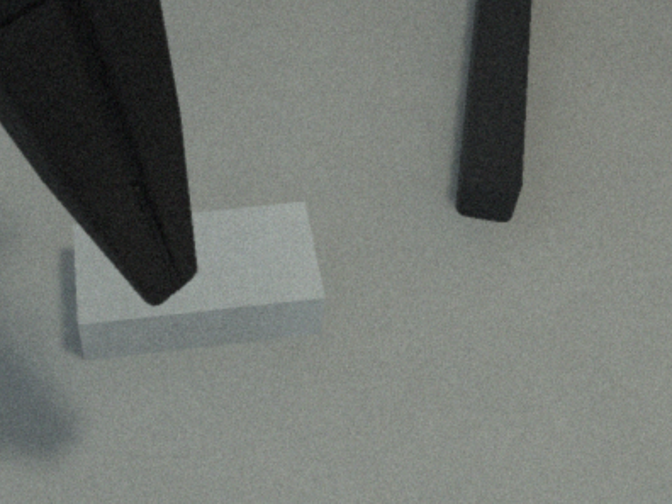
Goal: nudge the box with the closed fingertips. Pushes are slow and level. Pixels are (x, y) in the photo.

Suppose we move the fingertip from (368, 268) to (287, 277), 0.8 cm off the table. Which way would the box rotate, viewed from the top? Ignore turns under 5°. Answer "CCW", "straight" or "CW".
straight
